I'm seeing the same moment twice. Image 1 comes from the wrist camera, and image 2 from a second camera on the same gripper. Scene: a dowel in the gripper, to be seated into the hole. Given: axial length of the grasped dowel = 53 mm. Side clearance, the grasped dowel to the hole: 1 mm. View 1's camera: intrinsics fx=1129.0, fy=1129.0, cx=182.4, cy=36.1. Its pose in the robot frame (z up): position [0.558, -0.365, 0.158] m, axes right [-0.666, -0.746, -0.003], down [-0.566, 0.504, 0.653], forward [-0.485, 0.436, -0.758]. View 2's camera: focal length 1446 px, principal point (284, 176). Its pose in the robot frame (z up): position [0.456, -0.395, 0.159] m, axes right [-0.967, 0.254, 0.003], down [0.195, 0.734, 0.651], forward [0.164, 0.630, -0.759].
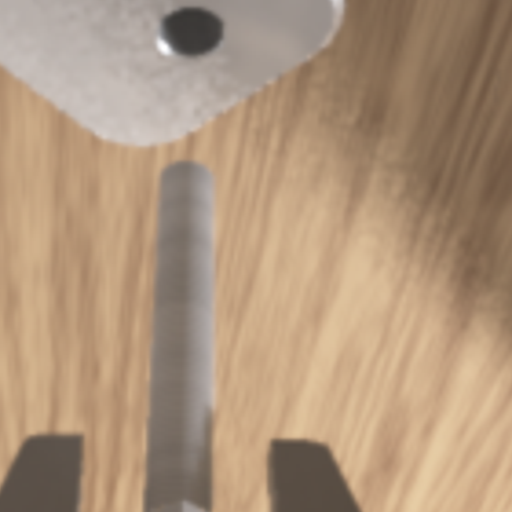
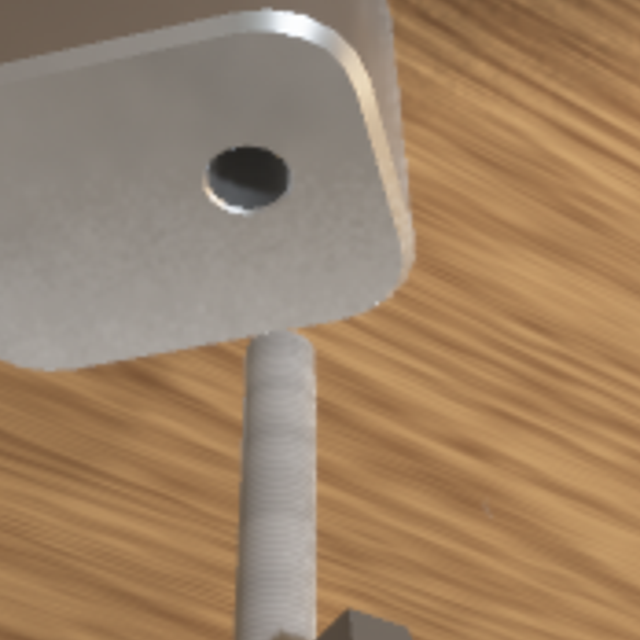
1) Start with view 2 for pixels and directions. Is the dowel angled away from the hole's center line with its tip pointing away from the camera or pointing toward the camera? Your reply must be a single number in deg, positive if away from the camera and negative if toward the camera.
-1
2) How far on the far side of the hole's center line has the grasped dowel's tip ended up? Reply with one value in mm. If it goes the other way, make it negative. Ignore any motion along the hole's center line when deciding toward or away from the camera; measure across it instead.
2
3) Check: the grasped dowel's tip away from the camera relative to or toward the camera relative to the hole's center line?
away
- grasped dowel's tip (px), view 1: (186, 176)
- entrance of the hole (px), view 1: (191, 34)
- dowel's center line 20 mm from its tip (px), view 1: (182, 314)
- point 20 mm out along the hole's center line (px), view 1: (192, 142)
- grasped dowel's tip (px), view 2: (280, 350)
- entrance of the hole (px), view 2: (248, 180)
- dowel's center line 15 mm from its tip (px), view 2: (278, 480)
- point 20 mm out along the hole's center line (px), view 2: (244, 319)
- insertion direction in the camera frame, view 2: [0.00, -0.65, 0.76]
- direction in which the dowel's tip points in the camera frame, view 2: [0.01, -0.66, 0.75]
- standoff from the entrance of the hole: 22 mm
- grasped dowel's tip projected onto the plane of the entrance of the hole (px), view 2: (280, 198)
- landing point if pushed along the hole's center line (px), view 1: (186, 57)
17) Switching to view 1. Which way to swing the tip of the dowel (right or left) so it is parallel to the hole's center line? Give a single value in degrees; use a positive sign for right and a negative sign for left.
-1
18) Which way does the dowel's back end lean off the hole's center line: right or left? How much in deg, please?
1 deg left
